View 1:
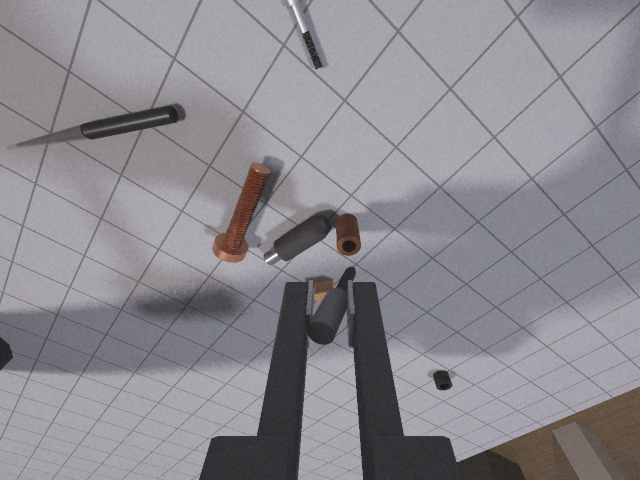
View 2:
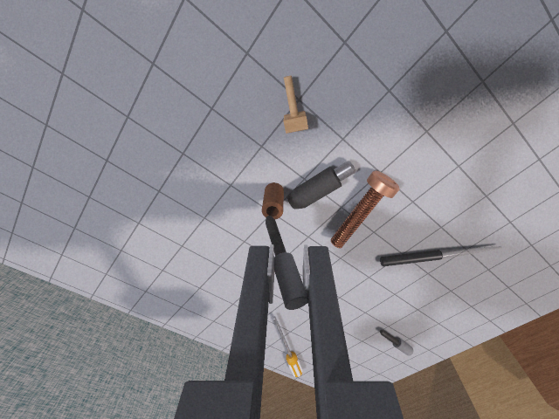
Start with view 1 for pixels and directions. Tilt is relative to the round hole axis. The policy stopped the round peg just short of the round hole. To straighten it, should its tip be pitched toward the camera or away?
Its tip should be pitched toward the camera.

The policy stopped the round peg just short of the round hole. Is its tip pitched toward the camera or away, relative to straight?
Its tip is pitched away from the camera.

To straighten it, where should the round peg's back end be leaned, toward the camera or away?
It should be leaned away from the camera.

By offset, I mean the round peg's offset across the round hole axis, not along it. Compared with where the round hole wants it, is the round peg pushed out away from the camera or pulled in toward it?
Pushed out

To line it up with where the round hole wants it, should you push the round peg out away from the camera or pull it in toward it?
Pull in

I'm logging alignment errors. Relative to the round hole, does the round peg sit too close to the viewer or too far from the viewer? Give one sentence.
It sits too far from the viewer.

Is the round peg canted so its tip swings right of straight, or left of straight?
Right
